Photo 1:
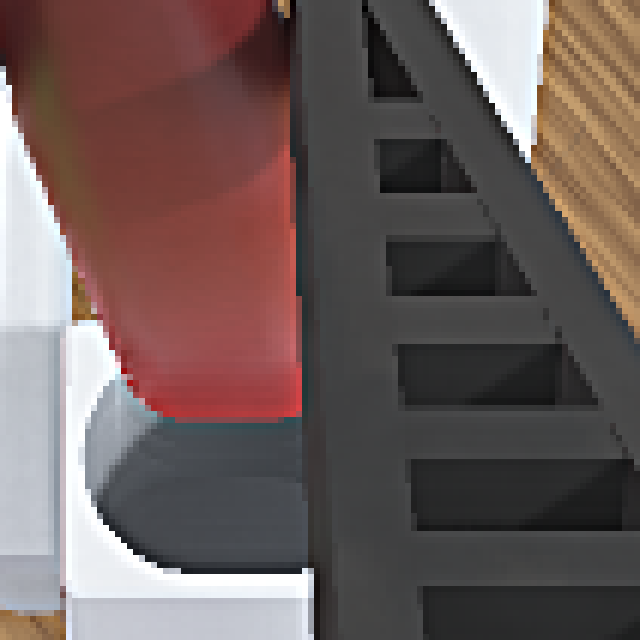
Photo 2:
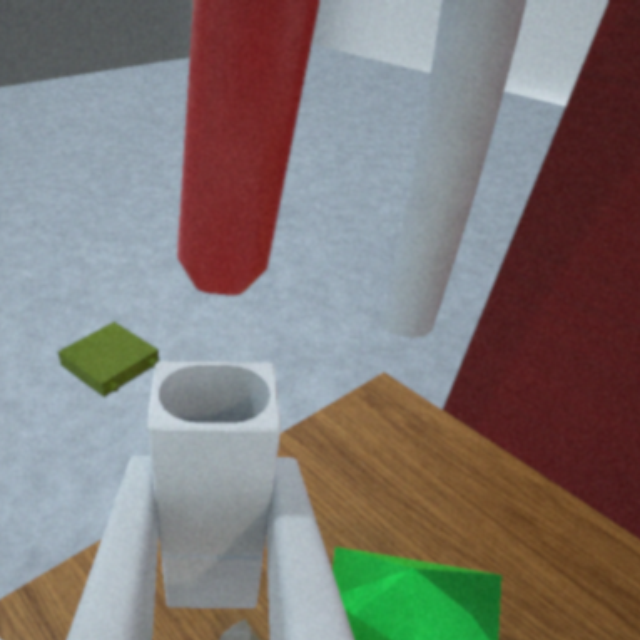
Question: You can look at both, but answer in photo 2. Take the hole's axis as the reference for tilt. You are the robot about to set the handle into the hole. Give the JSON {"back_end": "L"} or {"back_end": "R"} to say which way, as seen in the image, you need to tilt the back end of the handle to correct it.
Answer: {"back_end": "L"}

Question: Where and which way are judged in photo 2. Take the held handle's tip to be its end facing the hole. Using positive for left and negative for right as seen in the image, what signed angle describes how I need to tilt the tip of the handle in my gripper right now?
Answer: -6°

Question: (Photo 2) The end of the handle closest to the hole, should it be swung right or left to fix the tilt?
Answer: It should be swung right.
